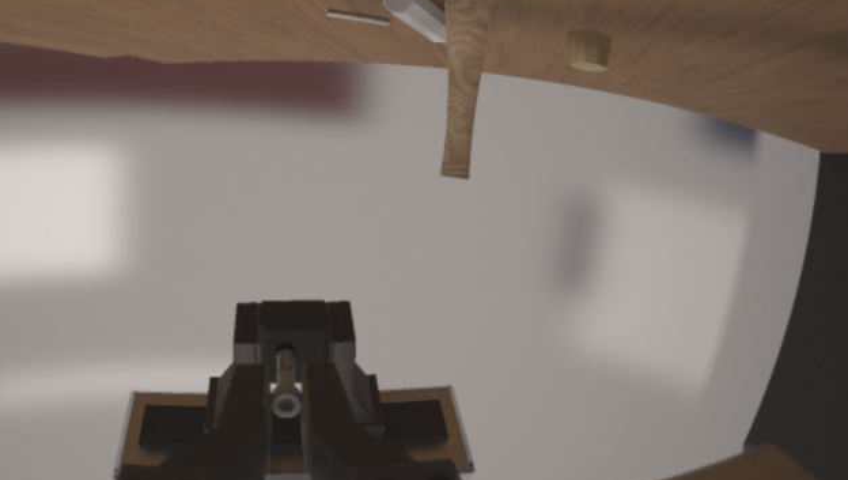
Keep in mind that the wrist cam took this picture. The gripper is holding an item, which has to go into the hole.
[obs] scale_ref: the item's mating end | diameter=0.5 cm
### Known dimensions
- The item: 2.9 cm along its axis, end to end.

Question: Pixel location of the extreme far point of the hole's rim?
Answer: x=286, y=359
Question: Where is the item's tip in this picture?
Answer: x=285, y=356
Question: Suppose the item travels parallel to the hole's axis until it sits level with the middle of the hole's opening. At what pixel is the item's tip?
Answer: x=285, y=351
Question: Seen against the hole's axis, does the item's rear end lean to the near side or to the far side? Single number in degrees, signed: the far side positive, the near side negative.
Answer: 0
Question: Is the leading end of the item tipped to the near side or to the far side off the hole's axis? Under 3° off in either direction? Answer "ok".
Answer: ok
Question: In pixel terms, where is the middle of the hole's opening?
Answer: x=286, y=351
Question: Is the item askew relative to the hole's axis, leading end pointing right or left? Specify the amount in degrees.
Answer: 0°
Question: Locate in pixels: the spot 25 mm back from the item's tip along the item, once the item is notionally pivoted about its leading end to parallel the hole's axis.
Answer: x=286, y=398
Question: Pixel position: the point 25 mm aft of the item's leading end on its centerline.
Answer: x=286, y=398
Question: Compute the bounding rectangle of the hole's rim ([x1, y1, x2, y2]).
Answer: [276, 342, 296, 359]
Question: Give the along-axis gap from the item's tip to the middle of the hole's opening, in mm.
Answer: 3.4 mm
